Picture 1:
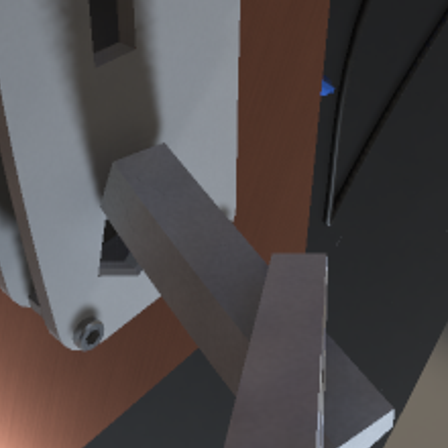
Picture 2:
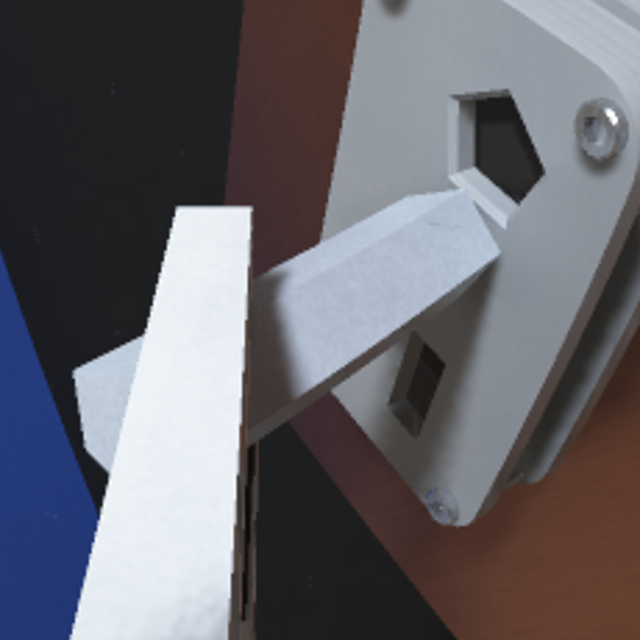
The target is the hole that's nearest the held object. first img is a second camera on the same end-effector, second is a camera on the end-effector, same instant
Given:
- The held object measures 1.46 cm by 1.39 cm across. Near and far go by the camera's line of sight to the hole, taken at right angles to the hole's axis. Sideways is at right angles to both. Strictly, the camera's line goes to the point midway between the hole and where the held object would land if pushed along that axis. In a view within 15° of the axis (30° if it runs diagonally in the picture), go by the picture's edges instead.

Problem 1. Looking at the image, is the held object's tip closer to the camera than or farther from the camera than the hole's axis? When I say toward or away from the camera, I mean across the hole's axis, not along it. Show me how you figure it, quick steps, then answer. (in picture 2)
Picture 2: tip at [447, 239], hole at [490, 154]
Picture 1: tip at [139, 180], hole at [133, 237]
Let g be the gap along the axis, d the offset away from picture 2's camera, and s the offset downward in picture 2
s ≈ 7.9 mm
In picture 2 it looks 8.6 mm out along the axis: 0.75 g + 0.66 d - 0.03 s = 8.6
In picture 1 it looks -8.1 mm across the axis (down is positive): -0.96 d + 0.27 s = -8.1
Solving: g = 2.4 mm, d = 10.7 mm
Answer: farther
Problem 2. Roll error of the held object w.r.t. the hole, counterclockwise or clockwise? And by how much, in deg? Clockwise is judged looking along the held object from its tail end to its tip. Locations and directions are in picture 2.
2° counterclockwise
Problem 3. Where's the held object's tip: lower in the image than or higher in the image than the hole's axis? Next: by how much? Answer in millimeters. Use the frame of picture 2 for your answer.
7.9 mm lower
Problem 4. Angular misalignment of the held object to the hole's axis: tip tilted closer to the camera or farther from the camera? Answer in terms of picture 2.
farther
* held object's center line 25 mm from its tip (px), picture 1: [225, 291]
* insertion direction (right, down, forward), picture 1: [-0.81, -0.40, 0.42]
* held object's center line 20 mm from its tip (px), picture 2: [354, 299]
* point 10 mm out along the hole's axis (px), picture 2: [427, 176]
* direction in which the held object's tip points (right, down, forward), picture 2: [0.68, -0.23, 0.69]
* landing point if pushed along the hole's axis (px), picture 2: [461, 233]
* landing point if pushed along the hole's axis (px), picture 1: [129, 174]
